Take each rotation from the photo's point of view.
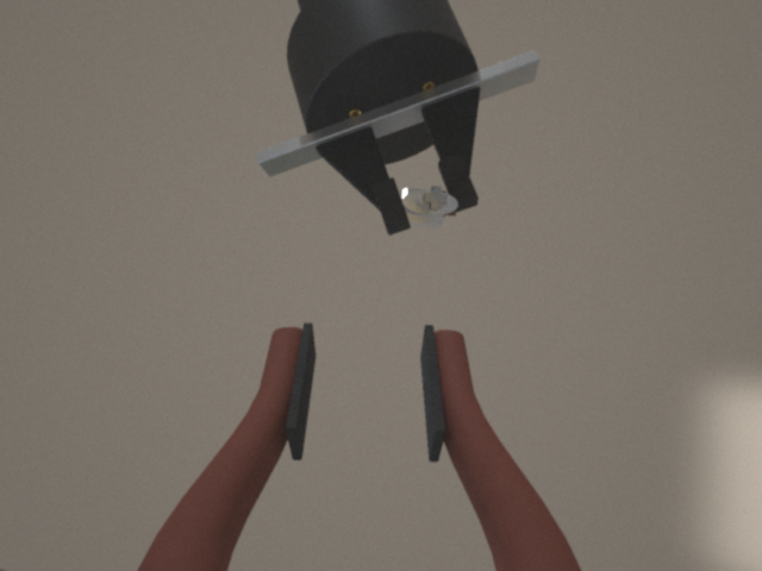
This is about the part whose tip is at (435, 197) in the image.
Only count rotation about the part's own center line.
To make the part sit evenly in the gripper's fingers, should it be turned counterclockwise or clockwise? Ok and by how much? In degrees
Counterclockwise, 24.1°
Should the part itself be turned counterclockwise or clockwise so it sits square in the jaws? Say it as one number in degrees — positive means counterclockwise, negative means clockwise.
24.1
